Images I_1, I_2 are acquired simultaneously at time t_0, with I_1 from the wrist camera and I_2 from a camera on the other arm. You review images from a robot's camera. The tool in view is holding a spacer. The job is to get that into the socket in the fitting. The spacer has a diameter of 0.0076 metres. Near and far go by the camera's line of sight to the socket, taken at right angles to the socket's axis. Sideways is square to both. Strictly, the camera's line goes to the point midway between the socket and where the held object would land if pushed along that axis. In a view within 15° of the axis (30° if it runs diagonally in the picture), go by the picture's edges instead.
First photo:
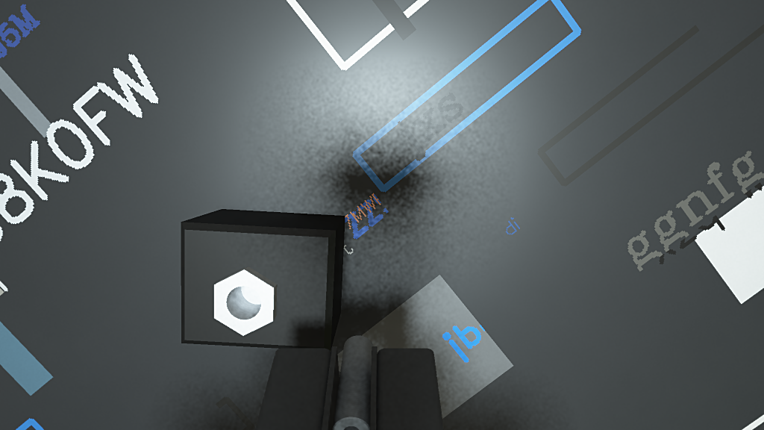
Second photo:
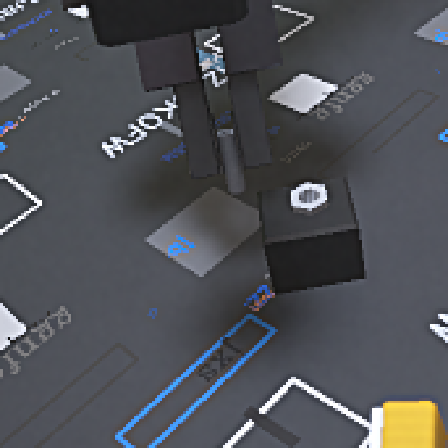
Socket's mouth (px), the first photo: (243, 303)
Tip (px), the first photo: (358, 348)
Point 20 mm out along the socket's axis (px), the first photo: (215, 333)
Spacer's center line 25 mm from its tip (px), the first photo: (352, 426)
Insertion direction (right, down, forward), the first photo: [0.00, -0.13, 0.99]
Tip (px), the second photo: (237, 189)
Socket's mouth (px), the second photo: (308, 195)
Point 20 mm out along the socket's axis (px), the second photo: (302, 158)
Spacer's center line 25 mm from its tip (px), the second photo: (225, 135)
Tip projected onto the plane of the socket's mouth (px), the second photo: (238, 193)
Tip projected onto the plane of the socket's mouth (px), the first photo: (359, 344)
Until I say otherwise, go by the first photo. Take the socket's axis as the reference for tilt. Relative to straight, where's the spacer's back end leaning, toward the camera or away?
It's leaning away from the camera.
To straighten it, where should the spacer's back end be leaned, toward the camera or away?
It should be leaned toward the camera.
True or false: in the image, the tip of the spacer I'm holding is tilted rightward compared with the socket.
False
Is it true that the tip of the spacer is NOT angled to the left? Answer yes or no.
no
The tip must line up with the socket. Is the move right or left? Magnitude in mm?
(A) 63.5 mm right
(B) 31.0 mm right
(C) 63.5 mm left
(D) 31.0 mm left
D
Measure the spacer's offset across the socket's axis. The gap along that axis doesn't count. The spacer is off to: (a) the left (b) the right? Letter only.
b
